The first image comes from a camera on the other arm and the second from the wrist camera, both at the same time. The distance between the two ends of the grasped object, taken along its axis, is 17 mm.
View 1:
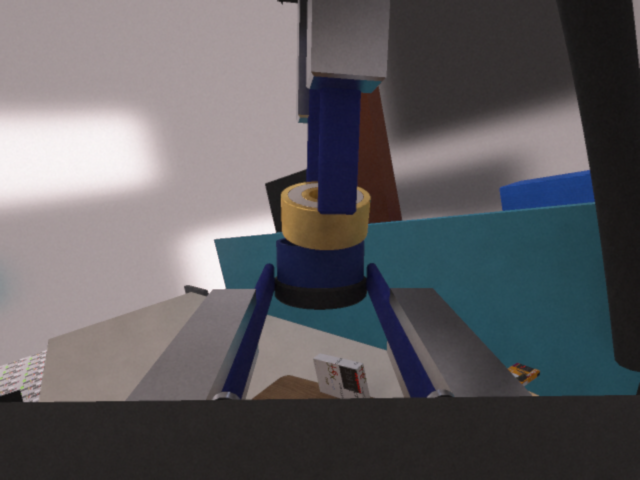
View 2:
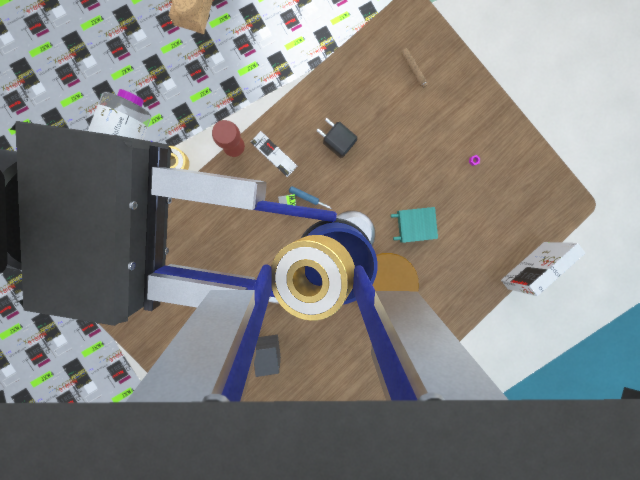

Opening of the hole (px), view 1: (320, 240)
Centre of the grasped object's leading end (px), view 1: (324, 229)
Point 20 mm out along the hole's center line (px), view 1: (319, 199)
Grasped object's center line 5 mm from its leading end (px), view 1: (324, 219)
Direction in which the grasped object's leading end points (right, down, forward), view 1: [-0.02, 0.89, 0.46]
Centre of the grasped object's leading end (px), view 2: (318, 272)
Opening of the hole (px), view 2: (337, 267)
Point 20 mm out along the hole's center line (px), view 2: (341, 279)
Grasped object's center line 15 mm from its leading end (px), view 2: (308, 280)
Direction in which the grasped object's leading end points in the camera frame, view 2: [0.30, -0.17, 0.94]
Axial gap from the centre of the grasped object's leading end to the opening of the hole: 7 mm
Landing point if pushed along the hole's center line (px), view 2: (317, 268)
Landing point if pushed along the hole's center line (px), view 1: (324, 243)

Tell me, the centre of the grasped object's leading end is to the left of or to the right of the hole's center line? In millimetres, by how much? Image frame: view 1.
Right, 2 mm

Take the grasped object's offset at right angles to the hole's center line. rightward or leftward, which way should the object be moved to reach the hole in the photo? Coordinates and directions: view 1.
leftward

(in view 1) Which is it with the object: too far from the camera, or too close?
Too close to the camera, 10 mm.

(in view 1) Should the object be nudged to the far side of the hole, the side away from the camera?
Yes

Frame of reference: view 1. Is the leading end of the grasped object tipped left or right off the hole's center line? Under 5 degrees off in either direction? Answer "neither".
neither

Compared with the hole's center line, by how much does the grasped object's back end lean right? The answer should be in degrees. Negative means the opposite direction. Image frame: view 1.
2

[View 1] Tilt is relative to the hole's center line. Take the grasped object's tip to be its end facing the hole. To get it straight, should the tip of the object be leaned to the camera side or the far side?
Lean it 19° to the camera side.

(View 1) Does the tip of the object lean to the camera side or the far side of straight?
It leans to the far side, by 19°.

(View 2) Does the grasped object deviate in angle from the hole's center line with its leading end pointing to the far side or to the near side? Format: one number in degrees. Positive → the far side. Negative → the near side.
6

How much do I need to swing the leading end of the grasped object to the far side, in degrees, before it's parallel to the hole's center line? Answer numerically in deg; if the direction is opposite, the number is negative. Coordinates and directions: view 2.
-6
